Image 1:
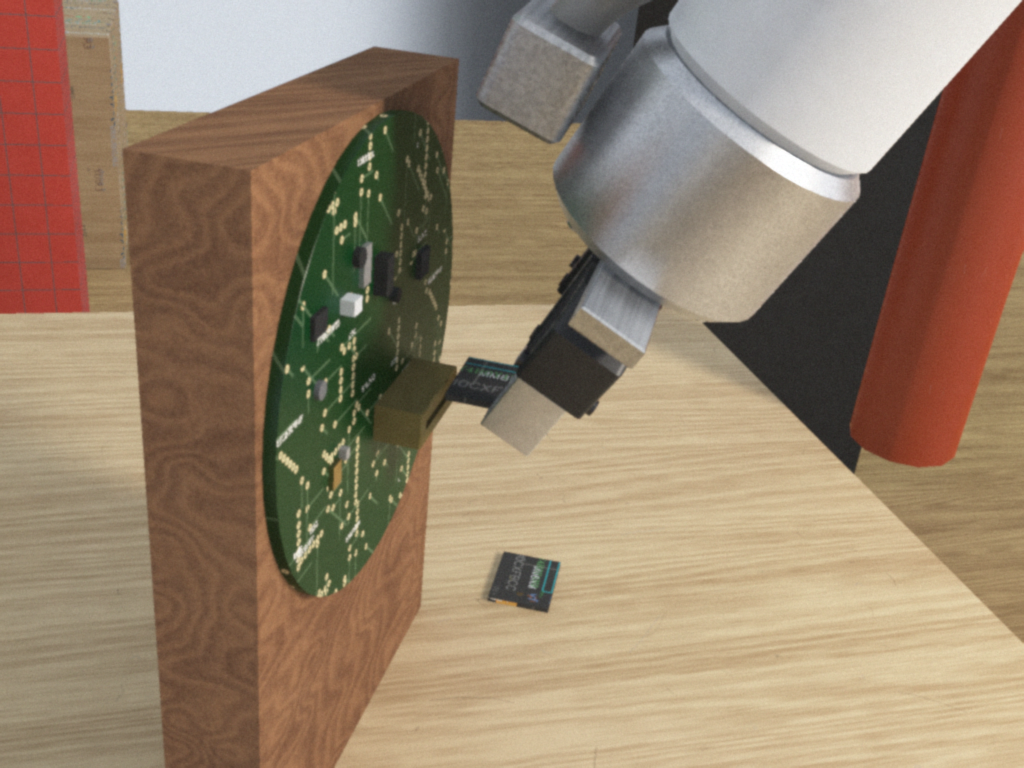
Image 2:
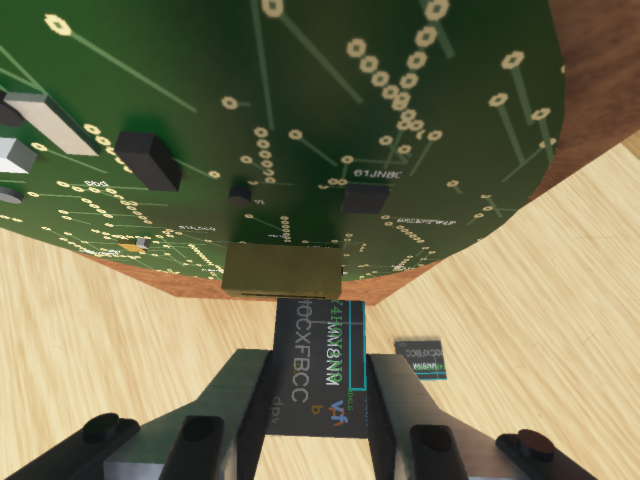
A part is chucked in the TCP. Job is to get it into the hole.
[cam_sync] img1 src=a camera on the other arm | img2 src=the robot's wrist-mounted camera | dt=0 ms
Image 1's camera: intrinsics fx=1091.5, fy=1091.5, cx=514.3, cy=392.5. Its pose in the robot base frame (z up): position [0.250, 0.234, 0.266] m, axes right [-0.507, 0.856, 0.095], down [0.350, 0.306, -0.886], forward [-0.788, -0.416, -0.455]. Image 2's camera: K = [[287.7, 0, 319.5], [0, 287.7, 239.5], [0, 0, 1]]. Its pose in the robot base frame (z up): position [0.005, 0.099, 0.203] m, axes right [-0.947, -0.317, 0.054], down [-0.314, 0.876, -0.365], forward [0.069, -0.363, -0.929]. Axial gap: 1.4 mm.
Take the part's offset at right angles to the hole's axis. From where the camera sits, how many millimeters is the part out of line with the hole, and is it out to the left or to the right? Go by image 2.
11 mm, to the right
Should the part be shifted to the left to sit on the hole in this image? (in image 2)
Yes
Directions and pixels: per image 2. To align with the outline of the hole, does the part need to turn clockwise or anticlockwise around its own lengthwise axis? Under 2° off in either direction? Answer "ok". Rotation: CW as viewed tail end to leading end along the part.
clockwise
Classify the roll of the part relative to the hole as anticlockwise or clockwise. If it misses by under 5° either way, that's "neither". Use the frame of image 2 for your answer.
neither
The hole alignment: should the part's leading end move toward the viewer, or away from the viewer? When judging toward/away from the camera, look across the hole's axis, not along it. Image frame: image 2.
away
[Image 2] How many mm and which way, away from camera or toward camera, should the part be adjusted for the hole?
5 mm away from the camera.
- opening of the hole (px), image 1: (439, 406)
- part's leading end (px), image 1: (456, 377)
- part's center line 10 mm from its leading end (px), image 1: (489, 383)
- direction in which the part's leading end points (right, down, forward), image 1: [-0.97, -0.19, 0.17]
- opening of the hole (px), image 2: (282, 296)
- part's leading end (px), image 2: (321, 299)
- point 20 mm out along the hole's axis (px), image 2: (276, 370)
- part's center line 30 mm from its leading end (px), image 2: (316, 426)
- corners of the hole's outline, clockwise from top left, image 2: (239, 293), (325, 297), (324, 298), (241, 295)
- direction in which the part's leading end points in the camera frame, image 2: [0.03, -0.93, 0.37]
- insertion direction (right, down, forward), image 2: [0.03, -0.93, 0.37]
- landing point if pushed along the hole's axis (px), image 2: (321, 294)
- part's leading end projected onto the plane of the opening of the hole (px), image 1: (452, 376)
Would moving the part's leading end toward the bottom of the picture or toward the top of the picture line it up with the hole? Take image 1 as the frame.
down
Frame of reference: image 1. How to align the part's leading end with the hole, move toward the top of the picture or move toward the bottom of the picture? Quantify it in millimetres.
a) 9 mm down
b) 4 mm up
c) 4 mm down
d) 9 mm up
a
